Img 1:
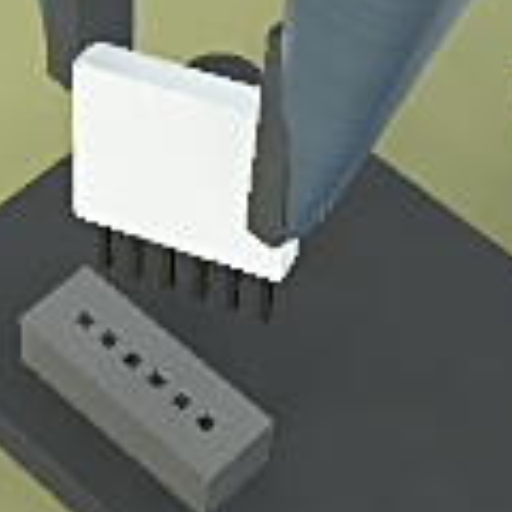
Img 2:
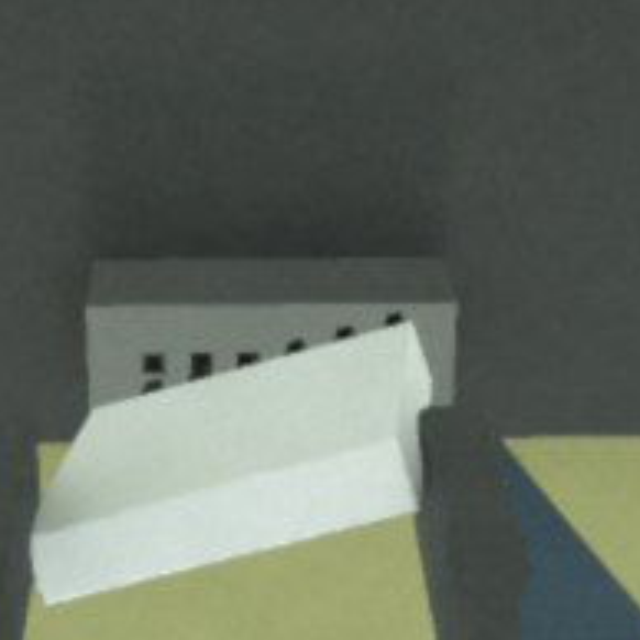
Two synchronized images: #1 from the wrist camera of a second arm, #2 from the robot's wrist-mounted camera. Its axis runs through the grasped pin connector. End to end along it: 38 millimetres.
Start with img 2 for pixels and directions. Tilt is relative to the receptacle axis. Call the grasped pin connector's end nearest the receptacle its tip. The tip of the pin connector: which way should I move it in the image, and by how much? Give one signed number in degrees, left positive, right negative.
8.2°
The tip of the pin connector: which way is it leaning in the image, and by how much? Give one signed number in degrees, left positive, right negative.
-8.2°
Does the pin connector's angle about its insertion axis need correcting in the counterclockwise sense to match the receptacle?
No.
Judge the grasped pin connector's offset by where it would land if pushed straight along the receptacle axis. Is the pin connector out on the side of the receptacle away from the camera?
No
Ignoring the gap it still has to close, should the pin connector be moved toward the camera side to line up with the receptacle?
No
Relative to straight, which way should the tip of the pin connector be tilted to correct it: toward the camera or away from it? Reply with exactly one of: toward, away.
toward
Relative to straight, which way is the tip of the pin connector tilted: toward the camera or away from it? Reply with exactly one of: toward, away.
away
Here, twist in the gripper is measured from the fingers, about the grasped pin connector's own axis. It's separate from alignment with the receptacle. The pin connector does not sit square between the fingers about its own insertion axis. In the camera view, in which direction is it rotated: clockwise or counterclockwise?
Counterclockwise
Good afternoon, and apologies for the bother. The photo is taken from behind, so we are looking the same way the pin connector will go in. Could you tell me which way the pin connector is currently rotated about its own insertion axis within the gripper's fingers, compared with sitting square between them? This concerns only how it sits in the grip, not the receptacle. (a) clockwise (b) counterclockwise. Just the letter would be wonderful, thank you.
b
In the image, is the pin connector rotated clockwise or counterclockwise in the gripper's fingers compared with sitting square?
counterclockwise
